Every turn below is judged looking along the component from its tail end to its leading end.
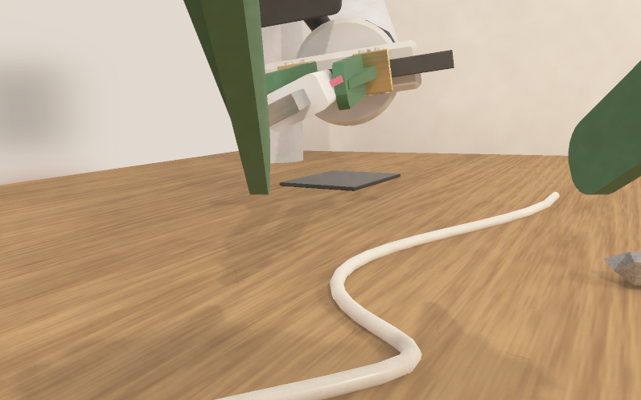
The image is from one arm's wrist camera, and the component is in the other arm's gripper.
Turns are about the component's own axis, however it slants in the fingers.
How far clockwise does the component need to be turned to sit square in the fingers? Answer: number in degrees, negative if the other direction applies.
-18
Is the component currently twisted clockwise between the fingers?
yes
